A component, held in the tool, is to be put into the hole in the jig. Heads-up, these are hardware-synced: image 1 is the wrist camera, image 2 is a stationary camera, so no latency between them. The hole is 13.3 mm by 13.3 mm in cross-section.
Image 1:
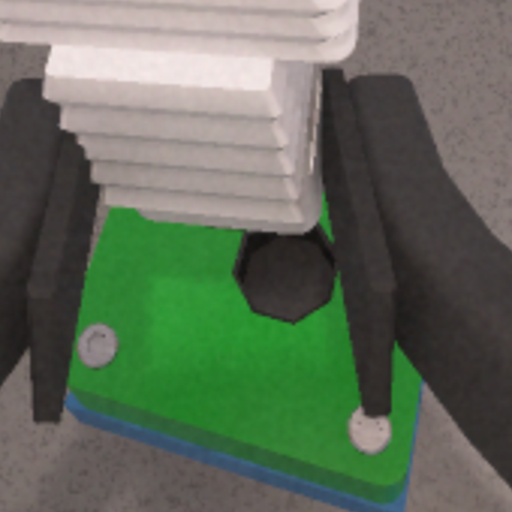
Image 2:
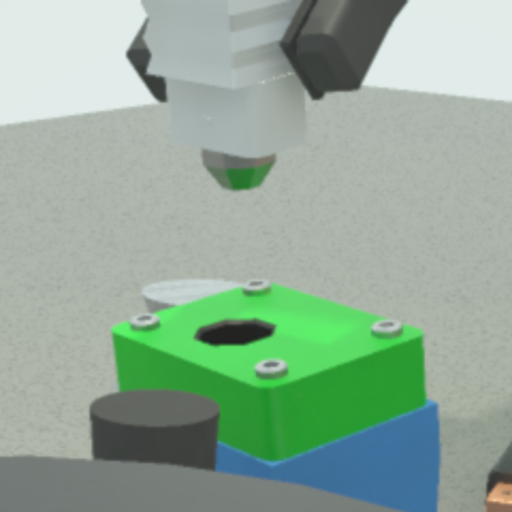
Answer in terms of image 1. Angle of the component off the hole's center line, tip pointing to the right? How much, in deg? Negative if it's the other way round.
2
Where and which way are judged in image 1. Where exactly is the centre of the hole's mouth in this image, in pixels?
[286, 265]
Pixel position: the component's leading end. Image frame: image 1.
[239, 192]
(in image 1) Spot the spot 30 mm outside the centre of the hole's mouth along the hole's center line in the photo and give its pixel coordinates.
[272, 182]
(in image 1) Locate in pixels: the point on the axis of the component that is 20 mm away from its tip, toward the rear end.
[216, 119]
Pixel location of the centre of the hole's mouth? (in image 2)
[235, 332]
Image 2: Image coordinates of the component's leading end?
[241, 184]
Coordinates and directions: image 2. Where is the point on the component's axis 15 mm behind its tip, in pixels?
[235, 99]
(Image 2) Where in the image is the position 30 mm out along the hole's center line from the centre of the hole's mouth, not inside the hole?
[219, 170]
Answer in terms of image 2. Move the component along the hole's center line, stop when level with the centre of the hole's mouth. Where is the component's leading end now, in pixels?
[254, 334]
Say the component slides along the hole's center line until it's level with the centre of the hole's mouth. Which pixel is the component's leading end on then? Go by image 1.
[256, 267]
